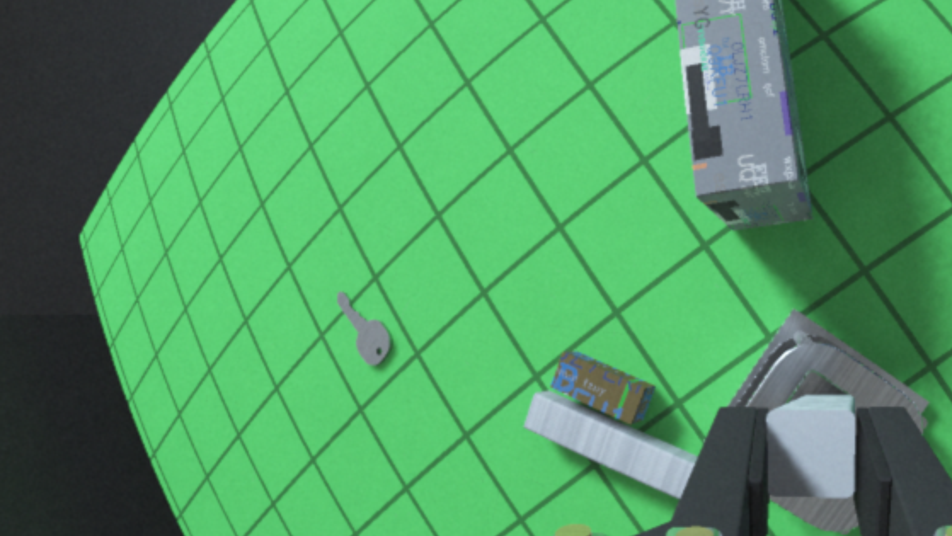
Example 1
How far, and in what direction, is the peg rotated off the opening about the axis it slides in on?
34.5 degrees counterclockwise
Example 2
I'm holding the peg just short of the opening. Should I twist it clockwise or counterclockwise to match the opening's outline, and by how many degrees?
Clockwise, 34.5 degrees.
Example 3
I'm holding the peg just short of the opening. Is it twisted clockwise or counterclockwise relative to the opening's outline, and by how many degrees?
Counterclockwise, 34.5 degrees.
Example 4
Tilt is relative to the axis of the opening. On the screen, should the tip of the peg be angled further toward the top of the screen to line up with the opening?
Yes
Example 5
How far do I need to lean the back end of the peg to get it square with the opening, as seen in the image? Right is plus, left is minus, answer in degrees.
9.4°
